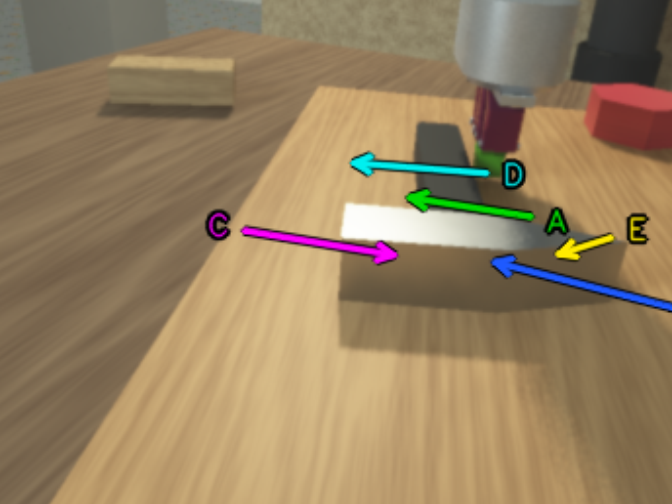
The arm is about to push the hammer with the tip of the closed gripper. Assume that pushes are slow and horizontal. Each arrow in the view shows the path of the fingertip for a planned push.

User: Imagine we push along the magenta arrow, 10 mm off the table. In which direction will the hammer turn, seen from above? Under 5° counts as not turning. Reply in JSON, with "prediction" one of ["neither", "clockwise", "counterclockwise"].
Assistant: {"prediction": "neither"}

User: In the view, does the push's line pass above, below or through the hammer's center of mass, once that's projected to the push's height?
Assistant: Through it

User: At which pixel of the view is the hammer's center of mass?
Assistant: (451, 252)

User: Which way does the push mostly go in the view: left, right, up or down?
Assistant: right

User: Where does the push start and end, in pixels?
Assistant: From (245, 230) to (393, 254)
